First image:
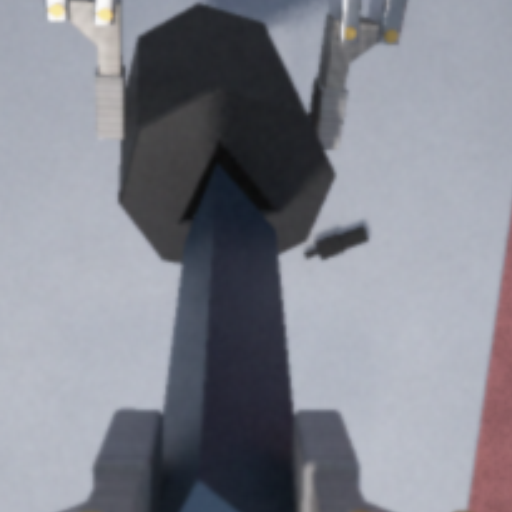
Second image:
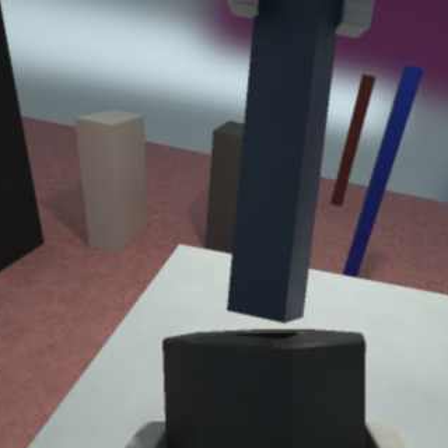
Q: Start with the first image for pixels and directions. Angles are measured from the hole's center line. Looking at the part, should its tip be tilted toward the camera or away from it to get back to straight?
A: toward
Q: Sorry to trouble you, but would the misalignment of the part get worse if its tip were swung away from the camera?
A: Yes
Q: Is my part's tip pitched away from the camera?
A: Yes.
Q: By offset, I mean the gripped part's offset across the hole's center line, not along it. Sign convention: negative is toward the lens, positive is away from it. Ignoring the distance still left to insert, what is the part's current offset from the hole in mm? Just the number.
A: 3.8
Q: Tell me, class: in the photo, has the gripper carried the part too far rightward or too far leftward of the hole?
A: It has carried it too far leftward.
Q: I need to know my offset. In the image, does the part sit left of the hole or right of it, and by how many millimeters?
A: Left of it, 1.0 mm
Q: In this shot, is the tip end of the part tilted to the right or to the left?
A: It's tilted to the right.
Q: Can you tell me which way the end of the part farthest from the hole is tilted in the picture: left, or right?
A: Left
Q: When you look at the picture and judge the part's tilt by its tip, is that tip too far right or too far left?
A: The tip is too far right.
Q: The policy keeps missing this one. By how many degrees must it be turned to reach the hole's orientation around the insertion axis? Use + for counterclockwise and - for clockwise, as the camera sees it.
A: -3°
